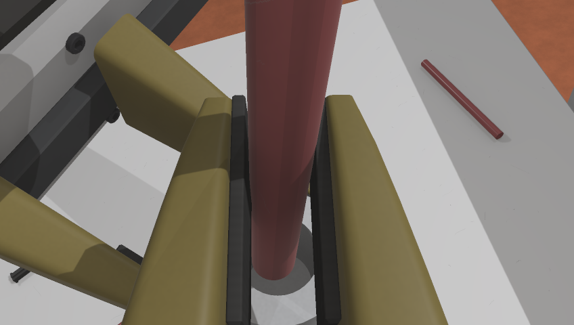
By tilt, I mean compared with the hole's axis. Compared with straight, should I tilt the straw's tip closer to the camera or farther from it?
Farther from the camera.
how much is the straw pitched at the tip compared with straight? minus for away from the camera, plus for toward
+6°
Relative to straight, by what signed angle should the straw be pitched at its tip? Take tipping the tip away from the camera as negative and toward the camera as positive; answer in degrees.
-6°
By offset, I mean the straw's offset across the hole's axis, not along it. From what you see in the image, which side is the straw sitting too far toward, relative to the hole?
The left
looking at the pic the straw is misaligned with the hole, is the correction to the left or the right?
to the right
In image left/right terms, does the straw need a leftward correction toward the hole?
No
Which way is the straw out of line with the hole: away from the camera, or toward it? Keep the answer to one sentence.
It is out of line toward the camera.
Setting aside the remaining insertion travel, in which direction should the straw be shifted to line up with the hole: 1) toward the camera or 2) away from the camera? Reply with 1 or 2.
2
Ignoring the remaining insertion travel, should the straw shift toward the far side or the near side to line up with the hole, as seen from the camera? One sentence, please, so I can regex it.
It should shift toward the far side.
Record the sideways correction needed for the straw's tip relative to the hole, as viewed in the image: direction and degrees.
Right, 3°
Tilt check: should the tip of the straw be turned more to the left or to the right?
right
